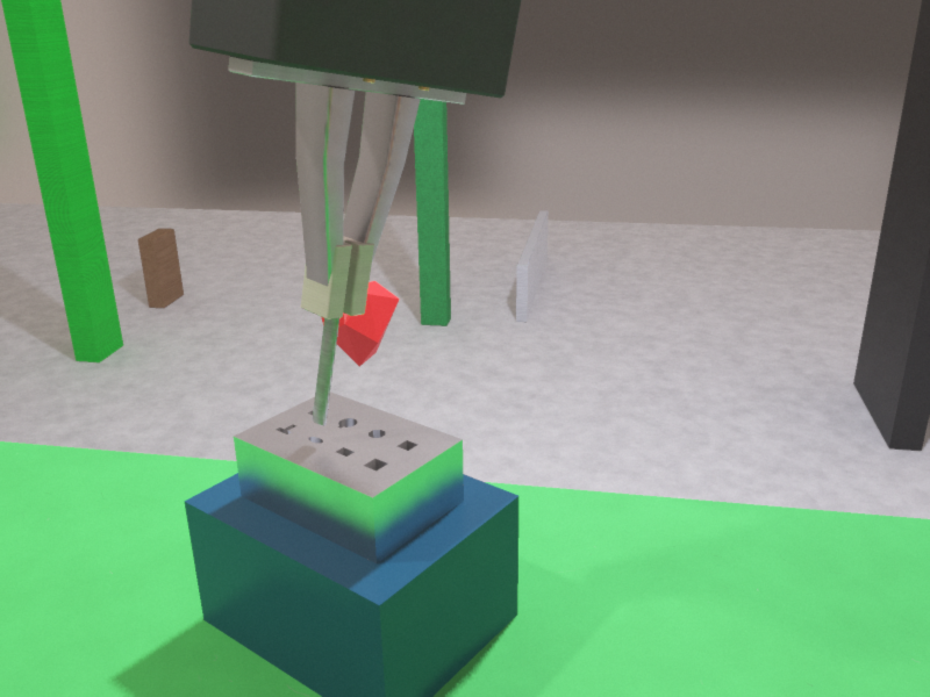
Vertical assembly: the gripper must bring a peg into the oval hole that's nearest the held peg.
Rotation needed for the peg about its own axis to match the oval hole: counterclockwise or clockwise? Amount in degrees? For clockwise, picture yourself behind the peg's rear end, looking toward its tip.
Can't tell exactly from this view: probably between 11 deg clockwise and 18 deg counterclockwise. A closer look or another angle would help.

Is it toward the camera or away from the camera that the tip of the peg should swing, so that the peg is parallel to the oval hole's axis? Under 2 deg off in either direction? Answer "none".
away

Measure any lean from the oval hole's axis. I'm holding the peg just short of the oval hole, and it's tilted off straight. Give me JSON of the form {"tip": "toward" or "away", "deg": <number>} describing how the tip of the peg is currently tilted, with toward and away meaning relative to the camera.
{"tip": "toward", "deg": 3}

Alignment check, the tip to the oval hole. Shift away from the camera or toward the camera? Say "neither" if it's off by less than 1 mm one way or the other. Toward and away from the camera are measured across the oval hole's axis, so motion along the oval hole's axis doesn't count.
away

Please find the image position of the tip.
(318, 423)

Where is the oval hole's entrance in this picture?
(315, 440)

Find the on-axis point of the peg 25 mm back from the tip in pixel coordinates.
(324, 375)

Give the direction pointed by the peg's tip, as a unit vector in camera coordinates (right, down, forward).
[-0.17, 0.94, 0.30]

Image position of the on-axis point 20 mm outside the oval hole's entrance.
(312, 404)

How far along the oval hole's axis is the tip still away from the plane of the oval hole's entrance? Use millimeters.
10.7 mm

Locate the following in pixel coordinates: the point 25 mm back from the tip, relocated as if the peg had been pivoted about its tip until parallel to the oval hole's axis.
(314, 376)

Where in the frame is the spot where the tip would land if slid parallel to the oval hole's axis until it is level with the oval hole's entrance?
(320, 442)

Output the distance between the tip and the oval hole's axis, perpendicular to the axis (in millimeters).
3.5
